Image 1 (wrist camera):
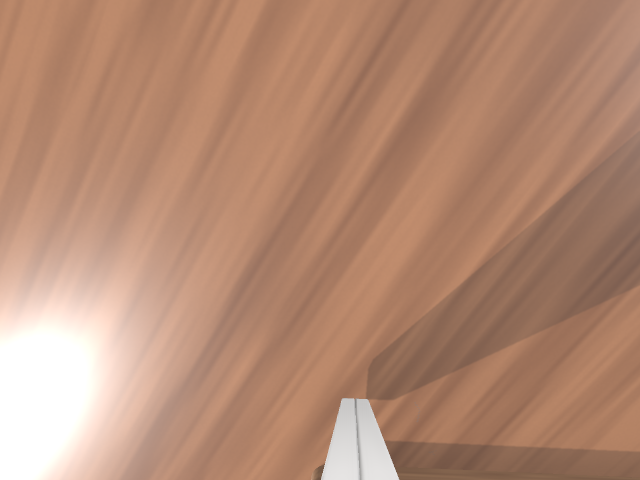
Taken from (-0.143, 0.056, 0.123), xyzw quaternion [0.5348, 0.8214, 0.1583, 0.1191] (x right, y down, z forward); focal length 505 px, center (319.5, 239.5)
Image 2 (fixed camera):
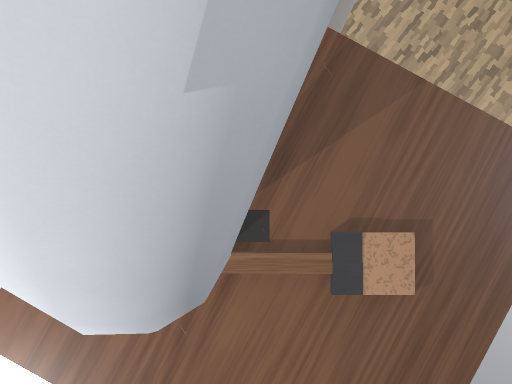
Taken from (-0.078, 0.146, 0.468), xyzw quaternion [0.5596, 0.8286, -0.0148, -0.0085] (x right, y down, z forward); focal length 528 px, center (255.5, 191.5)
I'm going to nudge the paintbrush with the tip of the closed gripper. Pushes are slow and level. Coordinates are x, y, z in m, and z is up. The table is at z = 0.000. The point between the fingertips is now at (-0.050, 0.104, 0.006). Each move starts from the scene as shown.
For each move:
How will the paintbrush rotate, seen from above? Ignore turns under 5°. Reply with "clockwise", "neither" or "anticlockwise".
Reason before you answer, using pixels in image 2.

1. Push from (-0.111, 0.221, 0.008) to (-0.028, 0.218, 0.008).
Center of mass: (327, 262)
Path: (350, 207) to (312, 294)
Looking along the push, its line passes 0.001 m right of the center of mass.
That leaves almost no lever to turn it.
Answer: neither

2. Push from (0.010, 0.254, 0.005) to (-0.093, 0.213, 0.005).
Center of mass: (327, 262)
Path: (335, 350) to (335, 223)
Looking along the push, its line passes 0.007 m right of the center of mass.
Pushing on the right turns it counterclockwise.
Answer: anticlockwise

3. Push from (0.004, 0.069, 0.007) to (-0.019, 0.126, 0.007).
Center of mass: (327, 262)
Path: (140, 263) to (210, 264)
Looking along the push, its line passes 0.001 m right of the center of mass.
That leaves almost no lever to turn it.
Answer: neither

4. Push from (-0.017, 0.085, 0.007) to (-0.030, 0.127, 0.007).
Center of mass: (327, 262)
Path: (166, 248) to (216, 253)
The line of the push goes through the center of mass.
That leaves almost no lever to turn it.
Answer: neither

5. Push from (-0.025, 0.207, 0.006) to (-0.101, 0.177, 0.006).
Center of mass: (327, 262)
Path: (300, 293) to (300, 198)
Looking along the push, its line passes 0.024 m left of the center of mass.
Pushing on the left turns it clockwise.
Answer: clockwise
